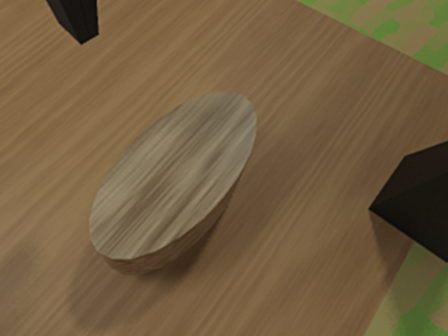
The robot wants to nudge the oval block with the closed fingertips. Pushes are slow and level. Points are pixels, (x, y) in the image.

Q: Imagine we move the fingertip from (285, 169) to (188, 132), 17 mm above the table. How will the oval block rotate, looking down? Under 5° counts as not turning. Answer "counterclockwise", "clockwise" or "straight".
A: counterclockwise
